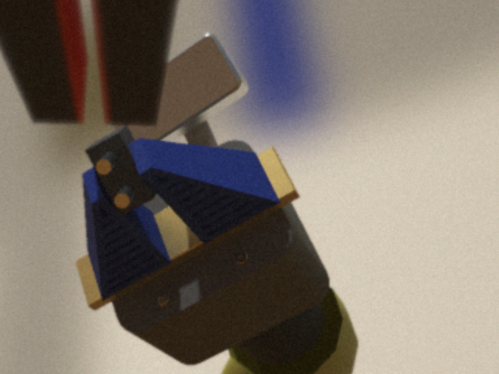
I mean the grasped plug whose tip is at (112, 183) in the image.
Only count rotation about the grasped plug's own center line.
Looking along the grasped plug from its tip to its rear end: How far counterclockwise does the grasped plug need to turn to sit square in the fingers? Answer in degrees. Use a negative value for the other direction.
4
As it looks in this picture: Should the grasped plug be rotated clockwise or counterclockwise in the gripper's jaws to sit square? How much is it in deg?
Counterclockwise, 4°
